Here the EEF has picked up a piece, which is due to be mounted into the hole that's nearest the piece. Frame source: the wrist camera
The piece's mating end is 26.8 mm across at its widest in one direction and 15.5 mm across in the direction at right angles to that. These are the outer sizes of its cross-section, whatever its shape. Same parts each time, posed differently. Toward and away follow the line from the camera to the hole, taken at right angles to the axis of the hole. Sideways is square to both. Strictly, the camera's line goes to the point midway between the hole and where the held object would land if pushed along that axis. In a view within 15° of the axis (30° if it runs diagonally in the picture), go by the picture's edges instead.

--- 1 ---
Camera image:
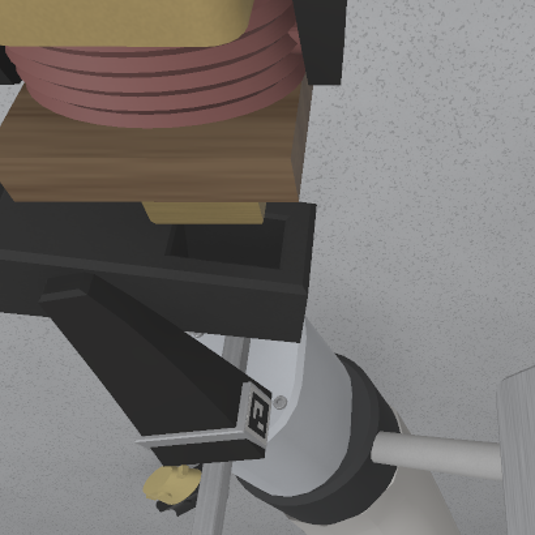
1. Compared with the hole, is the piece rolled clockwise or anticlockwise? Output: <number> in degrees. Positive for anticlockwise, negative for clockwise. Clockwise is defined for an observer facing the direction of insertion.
0
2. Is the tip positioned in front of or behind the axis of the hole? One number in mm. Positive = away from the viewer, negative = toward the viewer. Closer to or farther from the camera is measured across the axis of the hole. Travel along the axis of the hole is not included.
2.2
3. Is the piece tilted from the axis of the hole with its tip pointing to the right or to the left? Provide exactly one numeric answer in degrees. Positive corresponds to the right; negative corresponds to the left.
11
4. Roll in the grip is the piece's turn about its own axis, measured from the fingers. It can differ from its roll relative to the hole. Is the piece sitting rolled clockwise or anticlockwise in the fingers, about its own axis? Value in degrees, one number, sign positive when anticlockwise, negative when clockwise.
0
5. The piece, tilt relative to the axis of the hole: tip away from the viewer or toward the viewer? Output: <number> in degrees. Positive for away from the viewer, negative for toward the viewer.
-5
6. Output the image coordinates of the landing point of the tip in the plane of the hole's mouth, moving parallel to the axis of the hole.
(215, 228)
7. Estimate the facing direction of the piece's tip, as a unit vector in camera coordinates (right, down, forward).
[-0.01, 0.56, 0.83]
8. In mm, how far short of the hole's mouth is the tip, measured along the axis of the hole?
10.6 mm

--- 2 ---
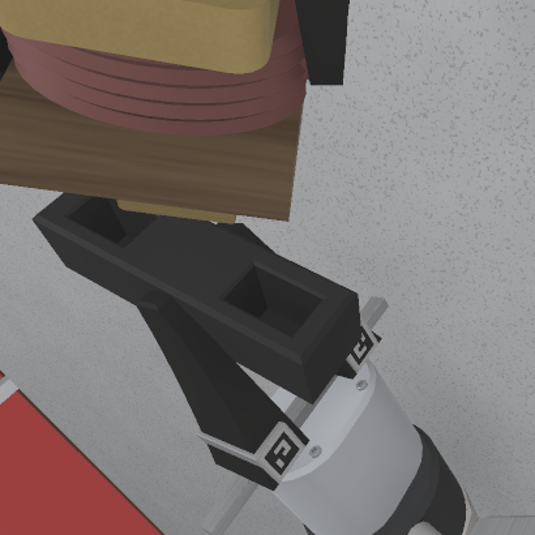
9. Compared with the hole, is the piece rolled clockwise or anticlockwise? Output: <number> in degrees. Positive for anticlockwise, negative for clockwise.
30
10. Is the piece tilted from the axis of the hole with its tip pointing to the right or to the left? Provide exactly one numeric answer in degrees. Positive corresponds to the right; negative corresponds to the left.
-9
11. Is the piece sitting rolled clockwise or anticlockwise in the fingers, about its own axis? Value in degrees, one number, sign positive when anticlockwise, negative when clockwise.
0
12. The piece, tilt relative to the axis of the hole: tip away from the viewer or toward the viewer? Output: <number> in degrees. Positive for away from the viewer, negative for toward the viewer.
7
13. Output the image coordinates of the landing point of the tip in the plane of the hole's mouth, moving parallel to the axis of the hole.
(229, 305)
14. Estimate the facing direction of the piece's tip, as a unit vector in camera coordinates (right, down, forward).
[-0.20, 0.51, 0.84]
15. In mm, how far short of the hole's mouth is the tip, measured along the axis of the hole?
48.7 mm

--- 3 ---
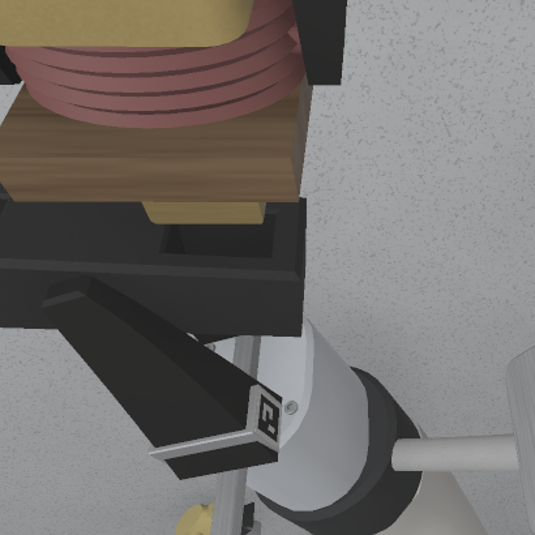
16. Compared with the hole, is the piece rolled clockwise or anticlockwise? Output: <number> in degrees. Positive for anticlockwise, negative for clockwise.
-2
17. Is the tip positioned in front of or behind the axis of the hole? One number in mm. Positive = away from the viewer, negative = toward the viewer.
-2.7
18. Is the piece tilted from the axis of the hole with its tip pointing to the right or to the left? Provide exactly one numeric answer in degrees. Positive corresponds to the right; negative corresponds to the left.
7
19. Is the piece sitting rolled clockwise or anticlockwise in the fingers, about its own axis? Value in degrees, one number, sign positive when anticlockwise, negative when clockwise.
0
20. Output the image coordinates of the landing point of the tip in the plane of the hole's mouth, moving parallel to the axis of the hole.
(220, 238)
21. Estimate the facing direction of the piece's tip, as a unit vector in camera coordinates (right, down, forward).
[-0.01, 0.56, 0.83]
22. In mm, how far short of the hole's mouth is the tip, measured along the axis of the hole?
13.5 mm

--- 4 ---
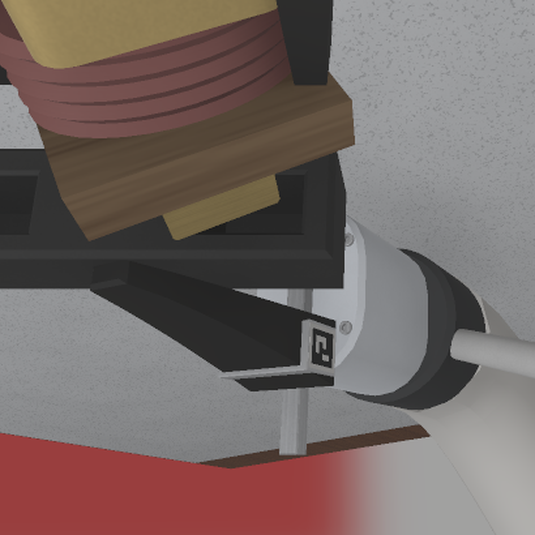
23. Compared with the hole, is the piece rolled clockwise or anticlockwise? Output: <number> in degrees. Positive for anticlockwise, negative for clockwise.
29
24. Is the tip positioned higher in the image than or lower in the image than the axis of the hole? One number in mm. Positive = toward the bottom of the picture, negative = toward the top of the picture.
2.0
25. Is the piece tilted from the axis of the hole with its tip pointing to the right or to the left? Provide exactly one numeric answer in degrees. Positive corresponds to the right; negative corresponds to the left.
-1
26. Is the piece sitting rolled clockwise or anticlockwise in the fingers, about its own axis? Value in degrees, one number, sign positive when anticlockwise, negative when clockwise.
29
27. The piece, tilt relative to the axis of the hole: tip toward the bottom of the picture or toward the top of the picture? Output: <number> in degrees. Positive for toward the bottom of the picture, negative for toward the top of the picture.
20
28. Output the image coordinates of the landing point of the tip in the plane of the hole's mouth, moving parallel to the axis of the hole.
(223, 209)
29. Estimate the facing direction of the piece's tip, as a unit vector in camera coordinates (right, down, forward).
[-0.01, 0.56, 0.83]
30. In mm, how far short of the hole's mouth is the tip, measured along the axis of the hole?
4.5 mm

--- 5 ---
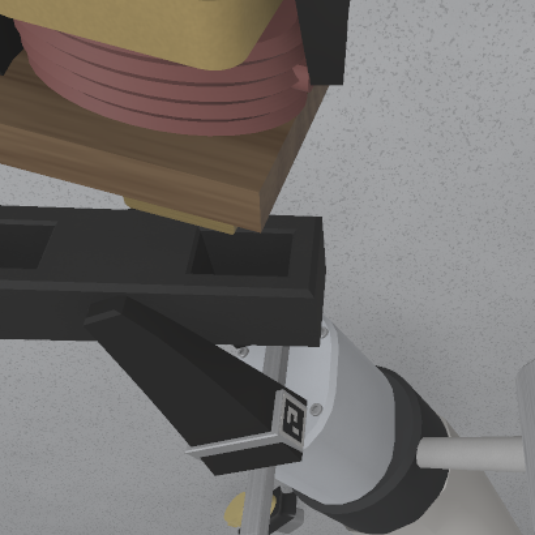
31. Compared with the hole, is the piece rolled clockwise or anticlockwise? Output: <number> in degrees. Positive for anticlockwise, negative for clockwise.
-12
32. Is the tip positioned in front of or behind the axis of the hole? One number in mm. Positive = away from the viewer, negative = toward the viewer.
-3.6
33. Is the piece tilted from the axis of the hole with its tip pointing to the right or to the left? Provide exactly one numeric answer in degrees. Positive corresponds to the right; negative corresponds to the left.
-5
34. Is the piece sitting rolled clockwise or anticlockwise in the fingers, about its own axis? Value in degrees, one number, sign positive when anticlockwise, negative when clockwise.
-12
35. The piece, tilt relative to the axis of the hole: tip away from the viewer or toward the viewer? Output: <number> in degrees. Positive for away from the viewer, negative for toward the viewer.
2
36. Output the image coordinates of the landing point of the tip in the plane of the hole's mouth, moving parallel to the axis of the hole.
(215, 267)
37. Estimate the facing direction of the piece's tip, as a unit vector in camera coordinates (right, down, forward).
[-0.16, 0.55, 0.82]
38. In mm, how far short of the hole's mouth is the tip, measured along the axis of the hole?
27.0 mm
